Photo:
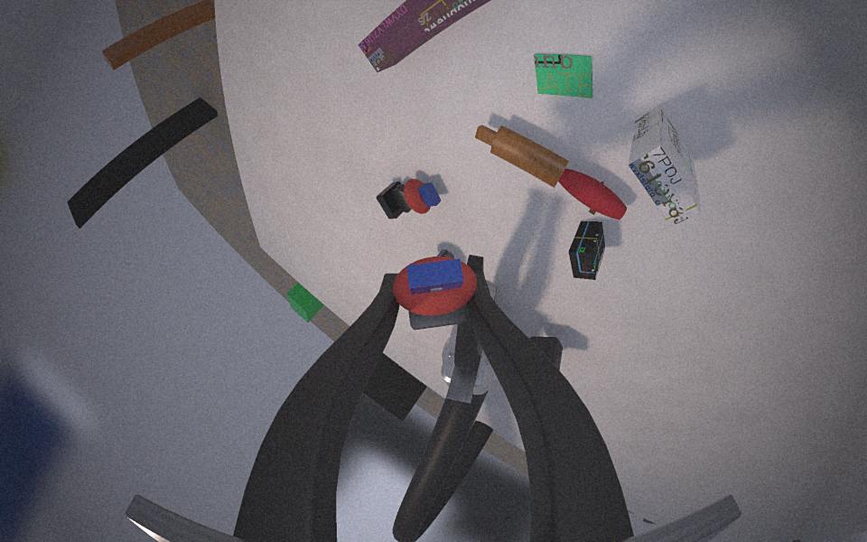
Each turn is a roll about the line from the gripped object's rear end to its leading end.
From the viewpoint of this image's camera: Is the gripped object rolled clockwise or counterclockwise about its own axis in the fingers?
counterclockwise

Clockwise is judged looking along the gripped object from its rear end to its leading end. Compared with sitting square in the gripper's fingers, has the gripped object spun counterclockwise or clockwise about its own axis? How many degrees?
counterclockwise, 8°
